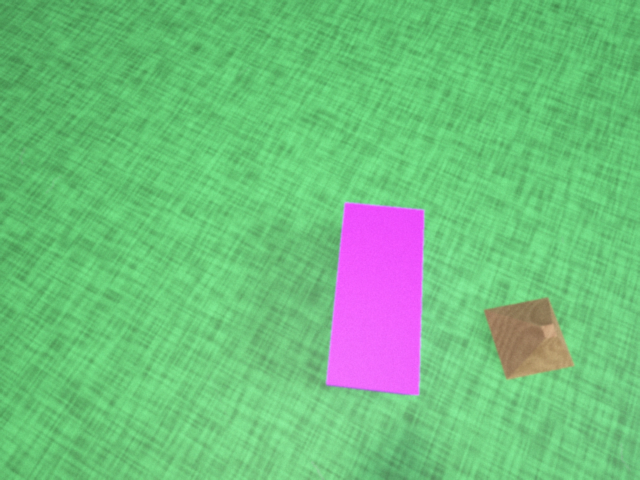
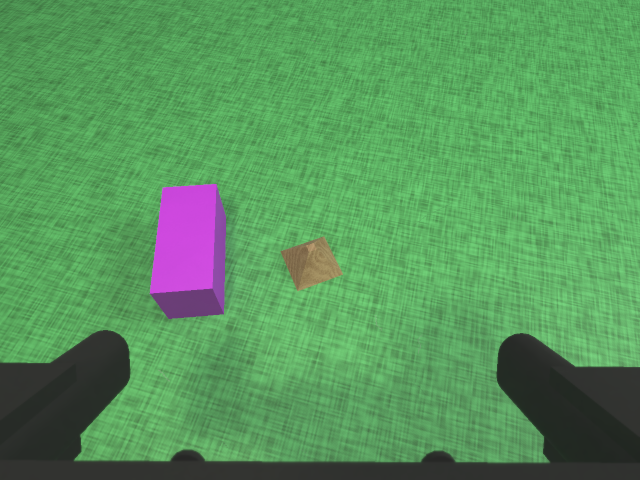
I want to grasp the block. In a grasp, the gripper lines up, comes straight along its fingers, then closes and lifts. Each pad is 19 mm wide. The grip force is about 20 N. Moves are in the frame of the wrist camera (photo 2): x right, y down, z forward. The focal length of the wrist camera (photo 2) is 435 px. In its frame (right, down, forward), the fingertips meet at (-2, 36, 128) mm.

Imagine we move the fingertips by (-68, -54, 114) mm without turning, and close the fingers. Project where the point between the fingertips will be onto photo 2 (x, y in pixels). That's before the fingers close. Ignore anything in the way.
(194, 206)

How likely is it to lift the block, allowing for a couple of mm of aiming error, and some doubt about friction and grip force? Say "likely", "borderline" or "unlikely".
likely

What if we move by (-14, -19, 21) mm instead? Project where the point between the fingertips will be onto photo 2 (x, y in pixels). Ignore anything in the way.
(273, 289)

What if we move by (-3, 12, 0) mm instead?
(303, 401)

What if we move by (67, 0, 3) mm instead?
(536, 358)

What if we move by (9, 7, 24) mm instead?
(339, 361)
